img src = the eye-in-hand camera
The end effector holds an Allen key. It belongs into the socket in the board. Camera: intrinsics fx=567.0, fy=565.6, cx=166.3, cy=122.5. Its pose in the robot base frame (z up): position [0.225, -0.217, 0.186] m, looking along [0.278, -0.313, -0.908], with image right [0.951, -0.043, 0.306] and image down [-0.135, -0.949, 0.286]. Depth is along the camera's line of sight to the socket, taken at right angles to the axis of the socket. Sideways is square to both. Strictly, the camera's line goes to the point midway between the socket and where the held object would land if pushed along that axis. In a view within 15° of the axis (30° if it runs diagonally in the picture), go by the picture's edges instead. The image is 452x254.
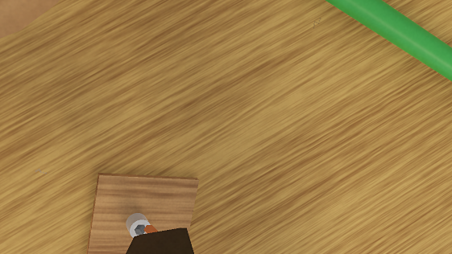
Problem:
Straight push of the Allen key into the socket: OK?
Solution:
Not yet. Swing the Allen key's tail end 6° to the left and 6° away from the viewer, pivoting on its tip. Turn it 3° clockwise, as seen from its tail end. Shift the Allen key 2 mm to the left and 1 mm away from the viewer. Then slide it straight in.

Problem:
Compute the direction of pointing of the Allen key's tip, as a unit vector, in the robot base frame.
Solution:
[-0.05, -0.13, -0.99]

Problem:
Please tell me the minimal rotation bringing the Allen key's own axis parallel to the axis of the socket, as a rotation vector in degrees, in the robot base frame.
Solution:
[8, -3, 0]

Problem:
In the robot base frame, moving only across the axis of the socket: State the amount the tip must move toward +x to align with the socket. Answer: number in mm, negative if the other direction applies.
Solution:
-2

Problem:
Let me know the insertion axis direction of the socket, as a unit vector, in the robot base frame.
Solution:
[0.00, 0.00, -1.00]

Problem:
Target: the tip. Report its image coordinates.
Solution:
(148, 229)

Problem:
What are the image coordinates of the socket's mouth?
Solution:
(140, 229)

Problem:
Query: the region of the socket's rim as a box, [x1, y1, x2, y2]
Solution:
[134, 224, 146, 234]

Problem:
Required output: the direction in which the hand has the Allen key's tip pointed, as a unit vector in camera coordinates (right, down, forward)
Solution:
[-0.34, -0.15, 0.93]

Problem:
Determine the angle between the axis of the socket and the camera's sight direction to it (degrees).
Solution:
32

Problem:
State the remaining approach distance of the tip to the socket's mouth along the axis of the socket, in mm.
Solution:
5 mm

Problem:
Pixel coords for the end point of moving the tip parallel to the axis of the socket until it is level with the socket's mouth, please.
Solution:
(144, 223)

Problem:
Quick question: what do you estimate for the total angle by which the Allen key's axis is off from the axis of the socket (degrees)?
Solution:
8
